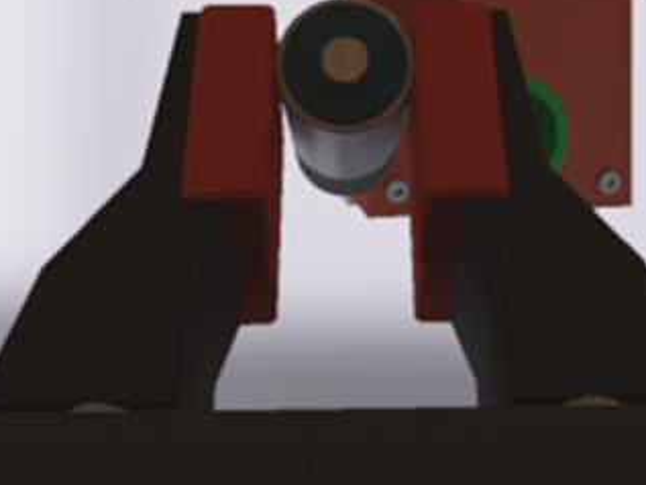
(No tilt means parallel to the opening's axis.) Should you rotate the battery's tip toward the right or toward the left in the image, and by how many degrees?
Toward the left, 9°
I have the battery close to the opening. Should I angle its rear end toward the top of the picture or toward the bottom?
Bottom
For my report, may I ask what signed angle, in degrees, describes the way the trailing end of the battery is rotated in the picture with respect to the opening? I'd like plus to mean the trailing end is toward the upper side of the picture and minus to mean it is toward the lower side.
+19°
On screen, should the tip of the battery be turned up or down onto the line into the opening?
up
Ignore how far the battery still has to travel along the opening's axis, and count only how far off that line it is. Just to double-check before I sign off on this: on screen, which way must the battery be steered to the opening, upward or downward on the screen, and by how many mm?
Downward, 2.6 mm
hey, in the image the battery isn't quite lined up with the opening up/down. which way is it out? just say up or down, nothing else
up
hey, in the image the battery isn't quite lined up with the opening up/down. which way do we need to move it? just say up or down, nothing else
down
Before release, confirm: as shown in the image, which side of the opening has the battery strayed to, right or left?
Left
